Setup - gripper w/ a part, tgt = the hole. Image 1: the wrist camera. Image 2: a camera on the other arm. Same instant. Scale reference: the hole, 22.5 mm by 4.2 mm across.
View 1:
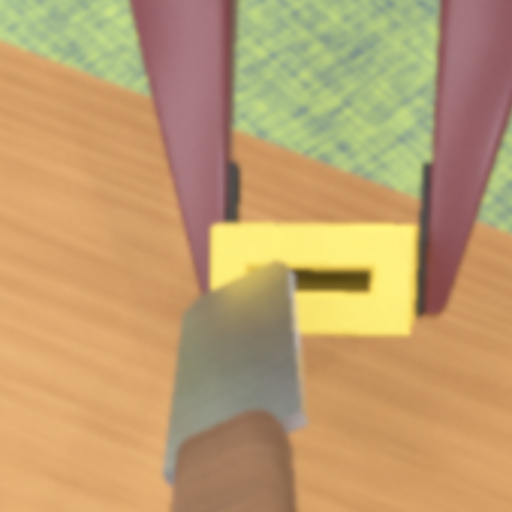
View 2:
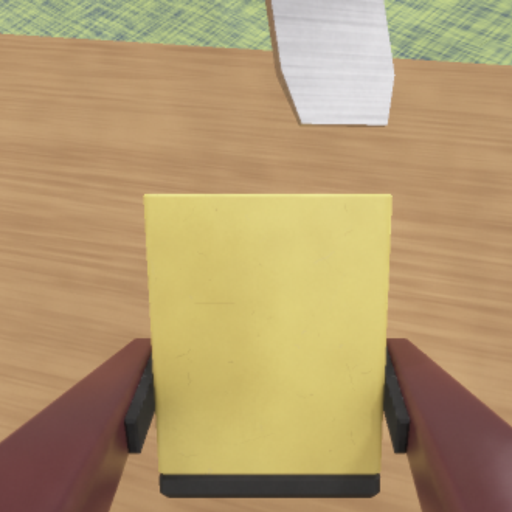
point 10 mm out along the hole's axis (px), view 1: (304, 283)

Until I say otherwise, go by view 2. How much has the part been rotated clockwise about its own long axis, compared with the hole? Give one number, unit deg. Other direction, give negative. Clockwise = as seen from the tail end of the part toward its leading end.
-25
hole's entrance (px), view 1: (310, 280)
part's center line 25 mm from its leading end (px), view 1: (236, 326)
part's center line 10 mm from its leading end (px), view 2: (335, 62)
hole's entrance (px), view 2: (269, 193)
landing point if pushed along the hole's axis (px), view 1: (246, 278)
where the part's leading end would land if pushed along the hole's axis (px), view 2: (342, 193)
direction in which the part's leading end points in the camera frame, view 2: [0.15, 0.99, 0.02]
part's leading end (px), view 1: (237, 280)
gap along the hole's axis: 10.5 mm
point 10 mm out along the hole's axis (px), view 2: (268, 128)
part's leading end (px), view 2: (344, 125)

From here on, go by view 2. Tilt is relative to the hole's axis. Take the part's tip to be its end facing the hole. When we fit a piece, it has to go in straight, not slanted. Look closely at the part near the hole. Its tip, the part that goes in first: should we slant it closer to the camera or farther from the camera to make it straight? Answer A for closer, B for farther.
B

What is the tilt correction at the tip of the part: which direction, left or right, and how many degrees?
Left, 9°

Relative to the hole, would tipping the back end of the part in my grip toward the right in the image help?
Yes

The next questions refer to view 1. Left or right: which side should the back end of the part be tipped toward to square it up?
Left

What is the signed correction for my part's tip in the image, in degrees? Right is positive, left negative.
8°
